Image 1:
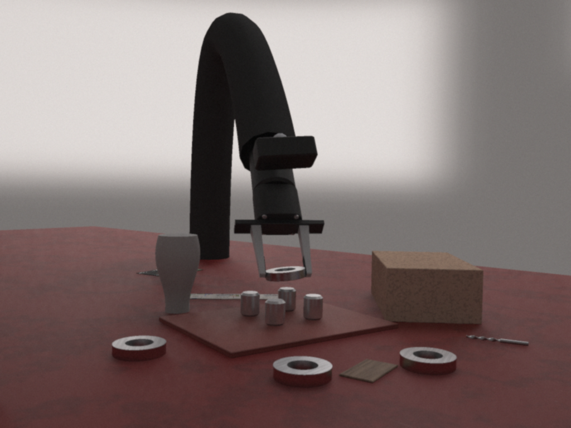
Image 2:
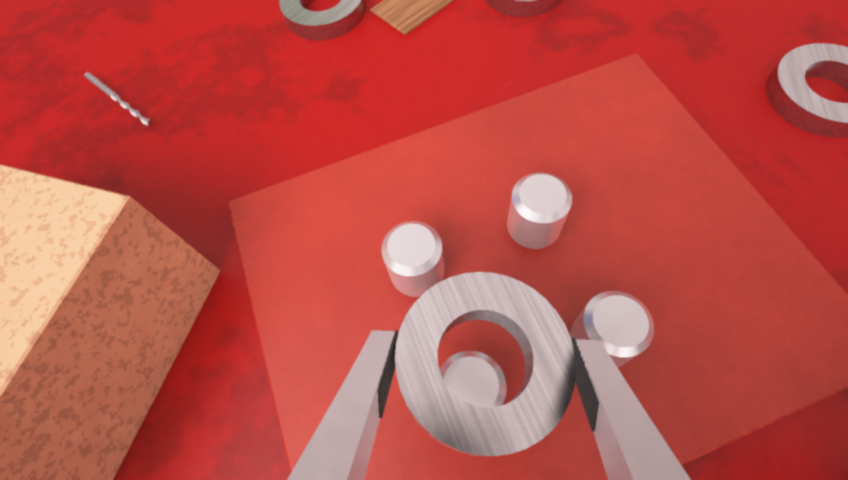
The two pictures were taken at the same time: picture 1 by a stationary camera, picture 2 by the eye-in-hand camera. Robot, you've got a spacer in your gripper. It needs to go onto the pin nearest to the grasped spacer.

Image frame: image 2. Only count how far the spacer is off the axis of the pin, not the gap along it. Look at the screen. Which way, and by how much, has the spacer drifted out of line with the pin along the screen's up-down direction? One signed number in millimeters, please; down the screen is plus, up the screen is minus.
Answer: -3.1 mm

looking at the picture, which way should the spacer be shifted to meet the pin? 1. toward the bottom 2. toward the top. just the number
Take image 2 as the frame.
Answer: 1

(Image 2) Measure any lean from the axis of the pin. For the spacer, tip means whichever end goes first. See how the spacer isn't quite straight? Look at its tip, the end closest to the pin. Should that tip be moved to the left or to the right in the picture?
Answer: Right

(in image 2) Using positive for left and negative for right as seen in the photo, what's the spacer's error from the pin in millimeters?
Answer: -2.2 mm
